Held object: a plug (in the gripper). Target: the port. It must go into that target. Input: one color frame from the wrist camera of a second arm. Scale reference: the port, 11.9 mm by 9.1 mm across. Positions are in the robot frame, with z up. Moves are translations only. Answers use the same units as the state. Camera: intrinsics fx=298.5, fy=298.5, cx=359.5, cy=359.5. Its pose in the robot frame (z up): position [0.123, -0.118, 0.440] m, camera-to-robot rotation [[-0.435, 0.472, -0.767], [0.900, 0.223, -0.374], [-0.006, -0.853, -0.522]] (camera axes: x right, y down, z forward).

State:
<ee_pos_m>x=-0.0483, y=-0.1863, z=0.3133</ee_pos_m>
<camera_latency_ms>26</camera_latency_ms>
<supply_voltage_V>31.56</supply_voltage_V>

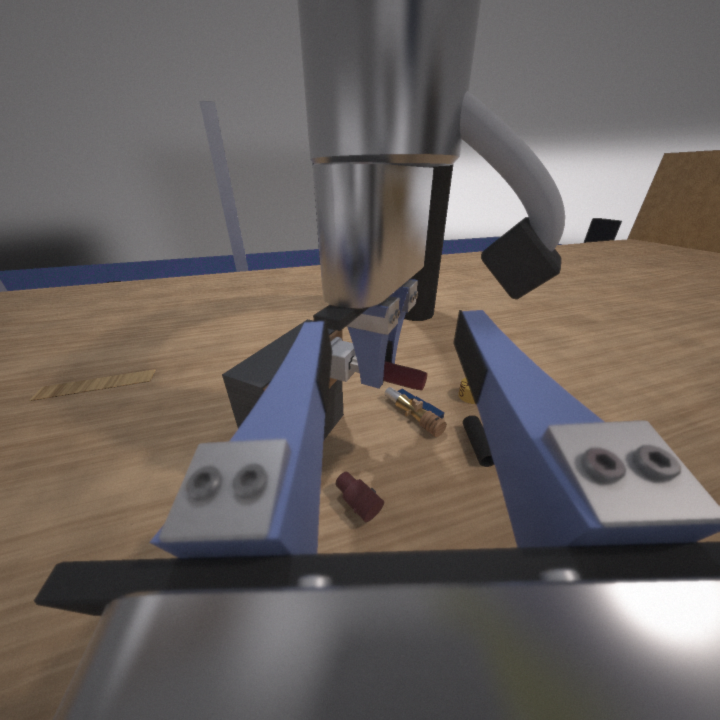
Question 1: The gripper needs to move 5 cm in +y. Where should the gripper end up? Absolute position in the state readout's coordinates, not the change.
x=-0.0483, y=-0.1363, z=0.3133
